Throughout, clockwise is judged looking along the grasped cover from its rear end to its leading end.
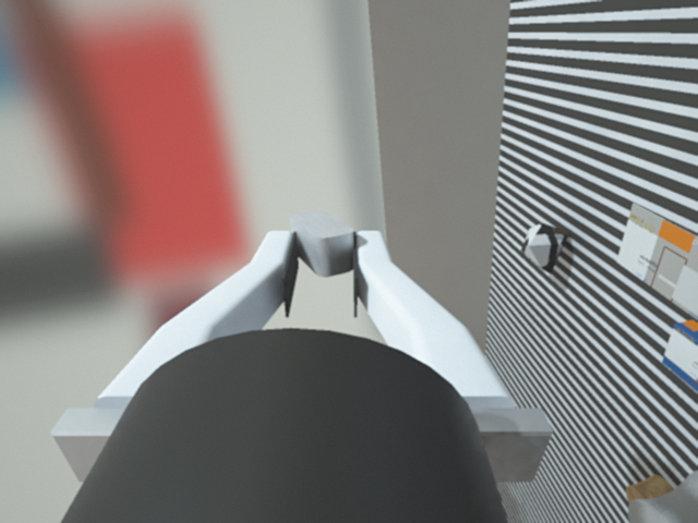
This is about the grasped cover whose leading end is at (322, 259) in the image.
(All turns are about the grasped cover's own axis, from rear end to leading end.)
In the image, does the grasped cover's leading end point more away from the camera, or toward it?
away
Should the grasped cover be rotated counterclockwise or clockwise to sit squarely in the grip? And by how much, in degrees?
clockwise, 27 deg
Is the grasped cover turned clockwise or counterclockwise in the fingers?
counterclockwise
